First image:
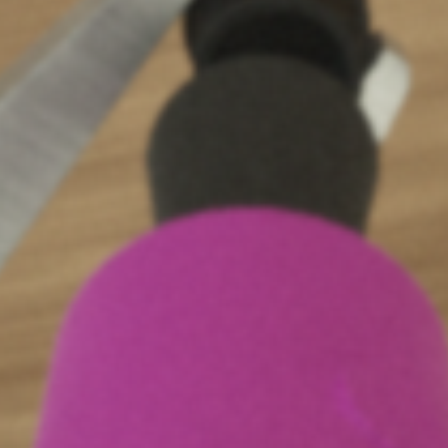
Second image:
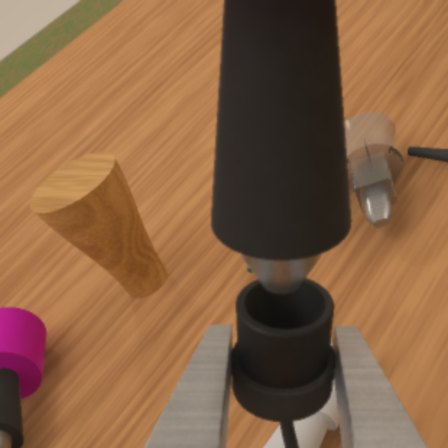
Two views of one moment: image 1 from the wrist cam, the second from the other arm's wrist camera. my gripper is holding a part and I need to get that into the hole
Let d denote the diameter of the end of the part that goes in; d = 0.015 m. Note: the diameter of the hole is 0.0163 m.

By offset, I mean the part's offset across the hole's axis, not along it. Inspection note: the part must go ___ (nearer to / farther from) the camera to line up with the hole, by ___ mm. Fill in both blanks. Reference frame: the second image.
Farther from, 2 mm

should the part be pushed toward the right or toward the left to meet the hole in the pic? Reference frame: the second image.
toward the right

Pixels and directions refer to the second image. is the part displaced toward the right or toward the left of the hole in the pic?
toward the left
